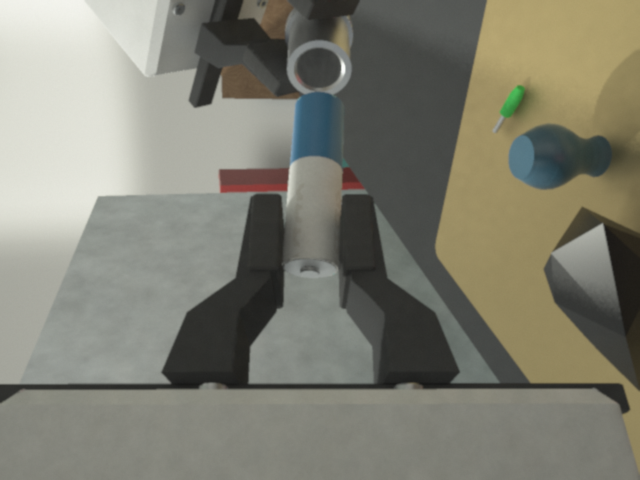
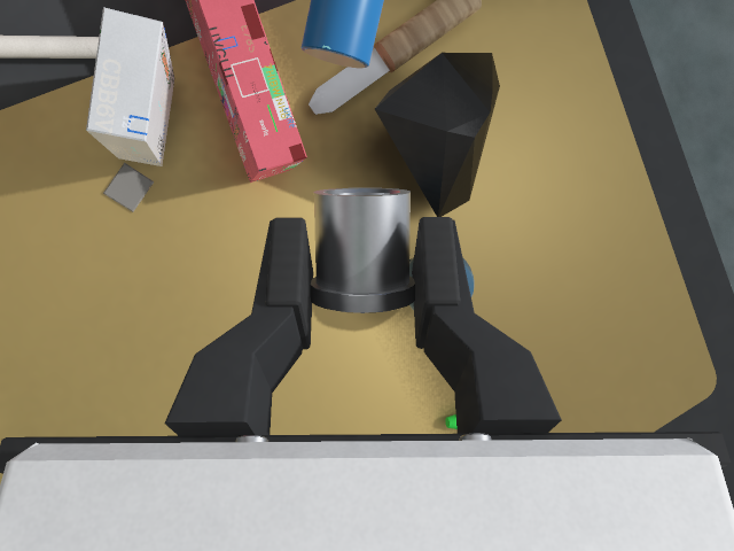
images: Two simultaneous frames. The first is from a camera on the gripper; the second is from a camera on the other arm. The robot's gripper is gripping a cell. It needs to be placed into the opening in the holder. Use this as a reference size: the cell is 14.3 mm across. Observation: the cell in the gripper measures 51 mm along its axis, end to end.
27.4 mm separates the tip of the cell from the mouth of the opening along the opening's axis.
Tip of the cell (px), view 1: (319, 107)
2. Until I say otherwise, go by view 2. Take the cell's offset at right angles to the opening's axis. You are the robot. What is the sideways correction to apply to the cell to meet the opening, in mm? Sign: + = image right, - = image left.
+5.5 mm
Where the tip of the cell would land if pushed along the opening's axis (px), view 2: (336, 192)
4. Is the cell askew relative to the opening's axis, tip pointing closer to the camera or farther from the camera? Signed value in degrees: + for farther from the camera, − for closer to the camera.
-2
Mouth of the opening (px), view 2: (362, 191)
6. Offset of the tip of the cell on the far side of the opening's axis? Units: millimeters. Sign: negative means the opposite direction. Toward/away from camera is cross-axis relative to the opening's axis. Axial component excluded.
-2.2
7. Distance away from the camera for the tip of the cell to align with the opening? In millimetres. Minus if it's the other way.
+2.2
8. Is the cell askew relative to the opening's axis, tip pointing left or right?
Left
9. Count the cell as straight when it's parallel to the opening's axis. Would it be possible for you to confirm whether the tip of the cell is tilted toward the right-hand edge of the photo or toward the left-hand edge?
It is tilted toward the left-hand edge.
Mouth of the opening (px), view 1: (319, 70)
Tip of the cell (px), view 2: (334, 58)
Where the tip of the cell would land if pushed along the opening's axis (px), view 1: (319, 53)
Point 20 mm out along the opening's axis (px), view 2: (361, 97)
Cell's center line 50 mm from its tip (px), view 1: (310, 269)
